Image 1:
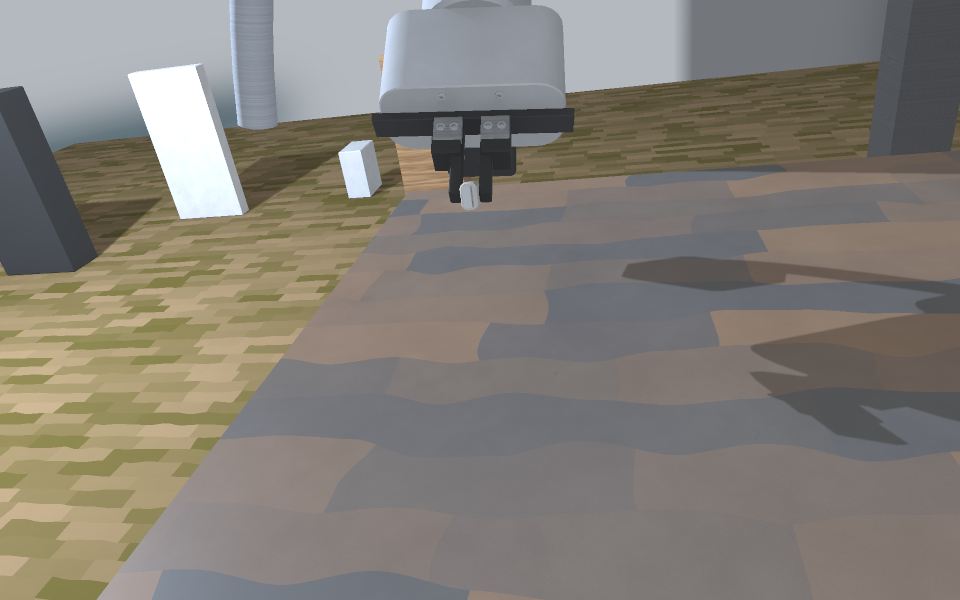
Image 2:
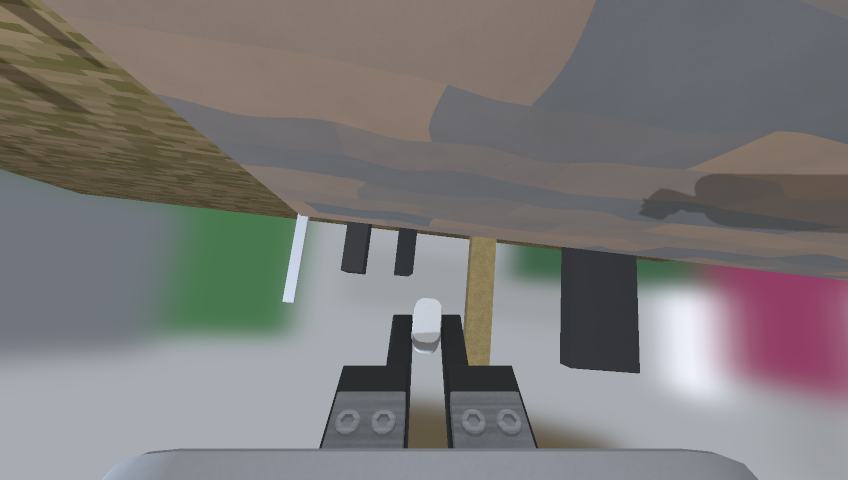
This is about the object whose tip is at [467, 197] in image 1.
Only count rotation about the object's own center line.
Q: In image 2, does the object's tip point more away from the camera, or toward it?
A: away
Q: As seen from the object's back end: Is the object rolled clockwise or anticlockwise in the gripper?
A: clockwise
